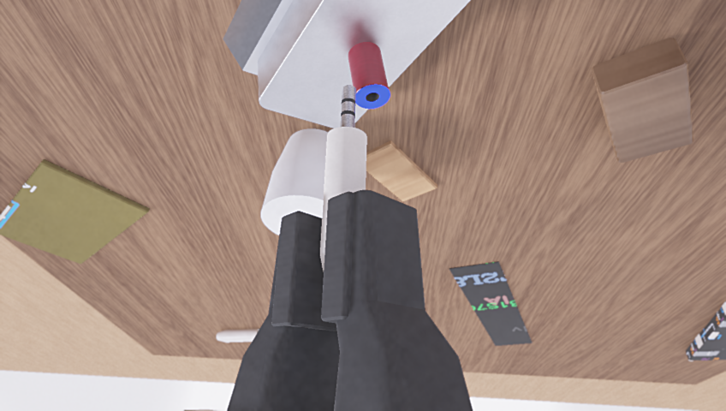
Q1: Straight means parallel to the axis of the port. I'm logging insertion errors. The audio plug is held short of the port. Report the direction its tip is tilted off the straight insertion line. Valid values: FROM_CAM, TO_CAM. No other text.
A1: TO_CAM
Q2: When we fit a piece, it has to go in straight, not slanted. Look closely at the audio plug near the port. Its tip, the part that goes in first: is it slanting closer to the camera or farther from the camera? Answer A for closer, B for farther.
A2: A
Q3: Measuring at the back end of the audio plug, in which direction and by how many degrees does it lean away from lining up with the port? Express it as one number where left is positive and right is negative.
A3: +10°
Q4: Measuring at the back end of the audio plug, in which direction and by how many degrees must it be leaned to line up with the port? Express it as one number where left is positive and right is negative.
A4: -10°
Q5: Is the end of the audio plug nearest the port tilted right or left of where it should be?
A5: right
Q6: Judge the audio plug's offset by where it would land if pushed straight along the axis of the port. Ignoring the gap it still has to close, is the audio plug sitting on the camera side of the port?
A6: Yes
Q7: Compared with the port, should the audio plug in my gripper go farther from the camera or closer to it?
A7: It should go farther from the camera.
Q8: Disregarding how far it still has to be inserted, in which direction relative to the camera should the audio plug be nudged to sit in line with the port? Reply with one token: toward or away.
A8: away
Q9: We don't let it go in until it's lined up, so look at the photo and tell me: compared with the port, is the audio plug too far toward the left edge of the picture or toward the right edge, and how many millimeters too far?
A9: Toward the left edge, 5.4 mm
